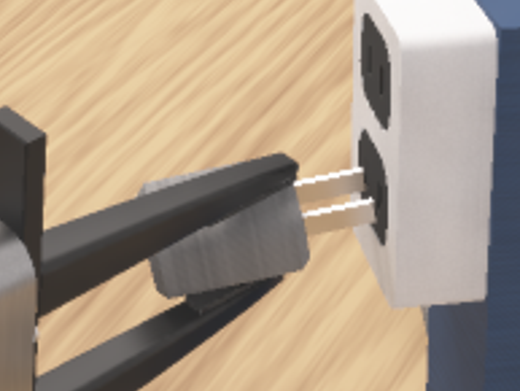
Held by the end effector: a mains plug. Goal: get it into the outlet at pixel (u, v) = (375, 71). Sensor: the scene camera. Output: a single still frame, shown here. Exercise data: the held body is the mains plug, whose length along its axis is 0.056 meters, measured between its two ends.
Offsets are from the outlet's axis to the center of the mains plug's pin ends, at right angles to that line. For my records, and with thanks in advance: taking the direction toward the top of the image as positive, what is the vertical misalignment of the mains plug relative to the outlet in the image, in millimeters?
-29.6 mm
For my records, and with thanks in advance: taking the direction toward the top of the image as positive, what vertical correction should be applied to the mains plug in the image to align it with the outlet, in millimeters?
+29.6 mm
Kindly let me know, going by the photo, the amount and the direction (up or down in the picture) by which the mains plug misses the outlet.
Down, 29.6 mm
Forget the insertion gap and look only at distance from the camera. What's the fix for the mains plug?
Move it toward the camera.
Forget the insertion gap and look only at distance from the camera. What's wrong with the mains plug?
Too far from the camera.
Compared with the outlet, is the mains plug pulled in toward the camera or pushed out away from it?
Pushed out
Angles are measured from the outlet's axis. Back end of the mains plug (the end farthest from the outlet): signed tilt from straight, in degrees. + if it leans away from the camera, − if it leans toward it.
8°
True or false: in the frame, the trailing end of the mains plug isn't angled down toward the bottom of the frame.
False
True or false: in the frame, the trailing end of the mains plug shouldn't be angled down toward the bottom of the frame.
True
